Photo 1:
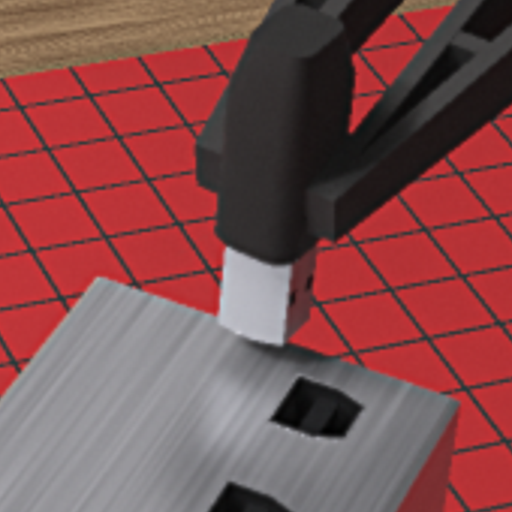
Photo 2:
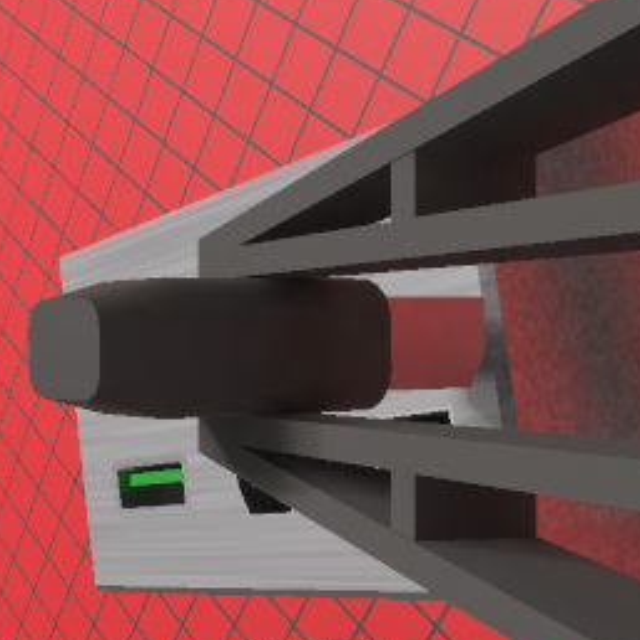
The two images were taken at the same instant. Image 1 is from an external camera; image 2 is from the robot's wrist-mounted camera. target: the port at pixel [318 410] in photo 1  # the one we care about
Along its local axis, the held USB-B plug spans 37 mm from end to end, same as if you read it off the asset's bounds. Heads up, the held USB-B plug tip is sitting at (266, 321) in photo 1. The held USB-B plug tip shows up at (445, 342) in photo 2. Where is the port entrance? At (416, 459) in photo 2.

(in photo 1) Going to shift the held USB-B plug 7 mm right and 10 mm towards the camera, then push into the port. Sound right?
Not yet. Twist the held USB-B plug 9° counterclockwise, as seen from its back end. Then make that move, and guide it straight in.
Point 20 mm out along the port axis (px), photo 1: (339, 255)
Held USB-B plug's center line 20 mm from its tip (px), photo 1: (283, 166)
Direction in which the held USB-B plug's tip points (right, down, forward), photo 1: [-0.05, 0.88, 0.47]
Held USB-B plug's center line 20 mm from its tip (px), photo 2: (250, 345)
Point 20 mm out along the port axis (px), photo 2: (231, 474)
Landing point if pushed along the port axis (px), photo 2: (471, 341)
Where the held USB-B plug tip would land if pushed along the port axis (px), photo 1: (263, 343)
